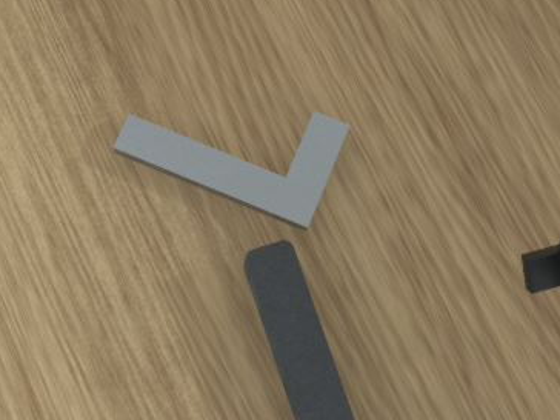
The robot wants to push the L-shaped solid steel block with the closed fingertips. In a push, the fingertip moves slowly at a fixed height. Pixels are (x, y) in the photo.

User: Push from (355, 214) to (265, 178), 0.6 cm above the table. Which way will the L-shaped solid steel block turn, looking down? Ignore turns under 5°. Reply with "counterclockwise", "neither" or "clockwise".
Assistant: neither
